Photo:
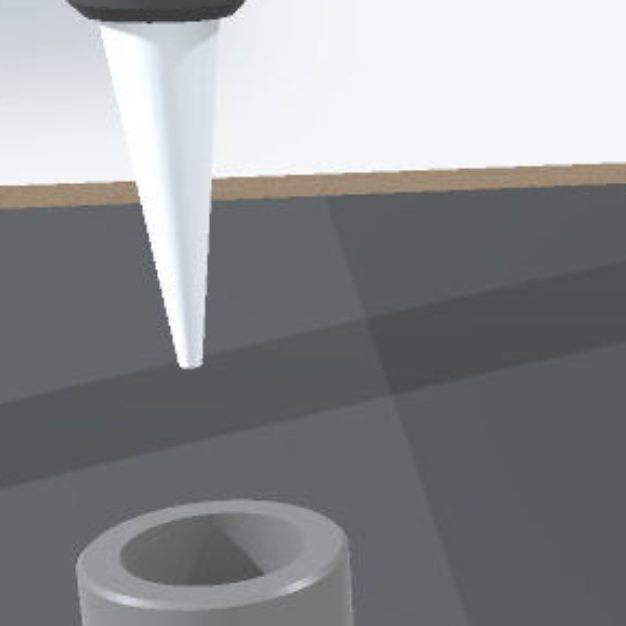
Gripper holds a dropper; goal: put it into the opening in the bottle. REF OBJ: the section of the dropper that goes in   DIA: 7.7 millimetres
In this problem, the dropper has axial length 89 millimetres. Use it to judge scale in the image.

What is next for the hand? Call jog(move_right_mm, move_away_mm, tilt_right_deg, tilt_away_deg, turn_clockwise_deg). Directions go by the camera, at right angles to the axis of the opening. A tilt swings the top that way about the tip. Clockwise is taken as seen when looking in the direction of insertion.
jog(0.5, -3.5, 0, 0, 0)
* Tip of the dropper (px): (190, 364)
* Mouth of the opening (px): (214, 547)
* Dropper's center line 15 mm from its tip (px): (171, 152)
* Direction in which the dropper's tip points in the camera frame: [-0.02, 0.94, 0.34]
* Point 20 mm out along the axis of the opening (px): (191, 274)

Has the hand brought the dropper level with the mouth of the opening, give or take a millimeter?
No
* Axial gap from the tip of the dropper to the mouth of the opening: 12.6 mm
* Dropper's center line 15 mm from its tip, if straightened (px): (172, 152)
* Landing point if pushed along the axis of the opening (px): (205, 529)
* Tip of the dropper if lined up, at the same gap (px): (200, 379)
